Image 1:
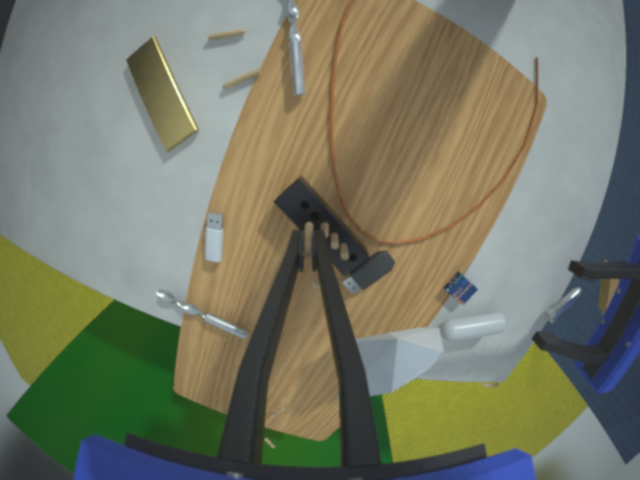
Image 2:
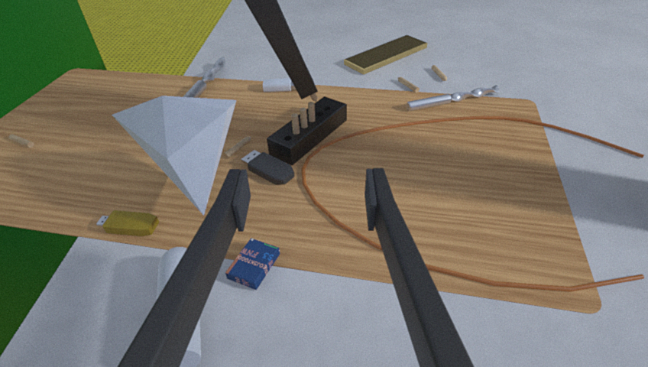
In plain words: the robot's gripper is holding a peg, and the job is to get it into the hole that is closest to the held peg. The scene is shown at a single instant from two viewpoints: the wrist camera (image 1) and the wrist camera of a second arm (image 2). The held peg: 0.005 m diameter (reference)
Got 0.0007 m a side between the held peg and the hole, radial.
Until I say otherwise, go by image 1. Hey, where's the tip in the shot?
x=309, y=222
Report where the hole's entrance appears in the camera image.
x=314, y=216
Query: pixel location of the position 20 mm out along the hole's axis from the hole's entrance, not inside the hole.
x=313, y=225
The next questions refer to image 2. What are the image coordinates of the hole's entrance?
x=319, y=114
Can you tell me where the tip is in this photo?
x=316, y=101
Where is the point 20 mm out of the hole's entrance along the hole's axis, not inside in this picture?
x=318, y=92
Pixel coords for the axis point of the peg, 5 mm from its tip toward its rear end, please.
x=313, y=96
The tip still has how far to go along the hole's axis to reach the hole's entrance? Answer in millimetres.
10 mm
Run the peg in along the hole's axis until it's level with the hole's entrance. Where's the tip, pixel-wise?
x=316, y=112
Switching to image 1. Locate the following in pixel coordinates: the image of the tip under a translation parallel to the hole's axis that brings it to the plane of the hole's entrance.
x=310, y=218
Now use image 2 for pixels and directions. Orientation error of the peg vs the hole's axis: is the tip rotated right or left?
right
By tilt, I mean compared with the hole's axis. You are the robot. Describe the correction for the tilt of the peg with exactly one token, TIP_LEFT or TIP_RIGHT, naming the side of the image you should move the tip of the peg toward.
TIP_LEFT
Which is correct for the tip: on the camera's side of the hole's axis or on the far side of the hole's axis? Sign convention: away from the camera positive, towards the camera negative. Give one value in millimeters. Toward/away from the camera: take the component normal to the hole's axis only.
3
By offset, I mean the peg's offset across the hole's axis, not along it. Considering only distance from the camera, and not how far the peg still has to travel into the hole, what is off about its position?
It is too far from the camera
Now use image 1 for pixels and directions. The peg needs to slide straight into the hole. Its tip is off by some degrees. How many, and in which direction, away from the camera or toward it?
20 degrees, toward the camera.
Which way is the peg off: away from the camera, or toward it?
away
